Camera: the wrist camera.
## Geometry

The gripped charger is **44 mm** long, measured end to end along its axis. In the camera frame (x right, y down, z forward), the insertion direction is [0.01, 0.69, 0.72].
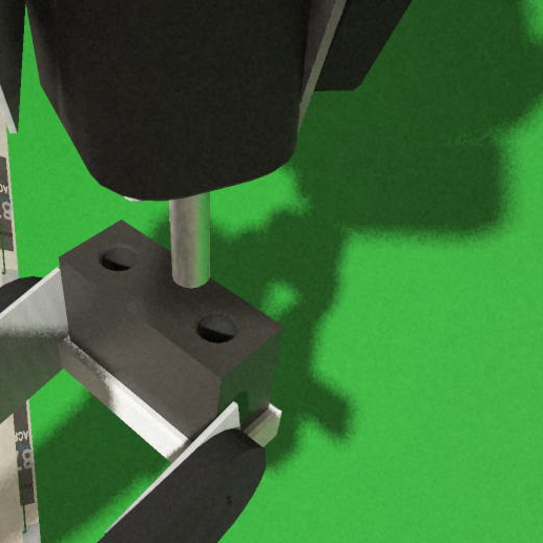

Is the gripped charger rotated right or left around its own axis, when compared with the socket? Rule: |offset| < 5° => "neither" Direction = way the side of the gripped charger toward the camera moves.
Left
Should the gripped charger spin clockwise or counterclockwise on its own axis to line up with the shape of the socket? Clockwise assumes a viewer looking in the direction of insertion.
Counterclockwise
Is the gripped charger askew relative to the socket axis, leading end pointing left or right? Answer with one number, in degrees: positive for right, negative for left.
3
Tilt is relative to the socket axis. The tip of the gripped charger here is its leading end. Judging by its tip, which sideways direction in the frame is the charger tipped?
Right
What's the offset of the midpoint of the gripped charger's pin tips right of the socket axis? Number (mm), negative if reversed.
-0.4
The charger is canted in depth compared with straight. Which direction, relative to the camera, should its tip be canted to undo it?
Away from the camera
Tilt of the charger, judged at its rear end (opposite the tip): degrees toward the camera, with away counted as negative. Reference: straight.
-2°
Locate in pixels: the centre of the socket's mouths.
[165, 289]
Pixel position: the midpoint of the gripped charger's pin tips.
[163, 233]
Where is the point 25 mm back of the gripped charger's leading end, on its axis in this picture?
[151, 38]
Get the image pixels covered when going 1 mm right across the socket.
7.3
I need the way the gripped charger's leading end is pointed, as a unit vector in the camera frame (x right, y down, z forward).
[0.06, 0.72, 0.69]
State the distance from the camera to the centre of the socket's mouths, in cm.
9.5 cm
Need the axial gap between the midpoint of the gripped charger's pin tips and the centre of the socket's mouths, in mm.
9.7 mm
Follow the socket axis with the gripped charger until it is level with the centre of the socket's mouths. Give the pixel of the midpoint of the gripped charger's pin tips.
[162, 288]
